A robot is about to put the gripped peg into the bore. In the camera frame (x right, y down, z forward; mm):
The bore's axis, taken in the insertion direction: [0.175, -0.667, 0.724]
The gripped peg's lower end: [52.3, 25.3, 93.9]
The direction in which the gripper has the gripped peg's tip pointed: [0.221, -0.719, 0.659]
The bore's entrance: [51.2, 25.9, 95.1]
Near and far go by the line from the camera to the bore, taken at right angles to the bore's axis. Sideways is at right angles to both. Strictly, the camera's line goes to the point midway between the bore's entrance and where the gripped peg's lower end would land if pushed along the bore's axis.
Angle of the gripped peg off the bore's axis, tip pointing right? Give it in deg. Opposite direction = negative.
5

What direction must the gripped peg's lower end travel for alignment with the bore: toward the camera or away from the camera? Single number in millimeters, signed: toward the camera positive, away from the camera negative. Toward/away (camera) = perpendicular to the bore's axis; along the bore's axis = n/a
-0.5

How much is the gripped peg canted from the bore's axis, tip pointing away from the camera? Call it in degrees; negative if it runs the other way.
-3

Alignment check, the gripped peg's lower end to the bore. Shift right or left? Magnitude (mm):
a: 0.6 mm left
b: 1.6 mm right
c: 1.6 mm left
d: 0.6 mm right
c
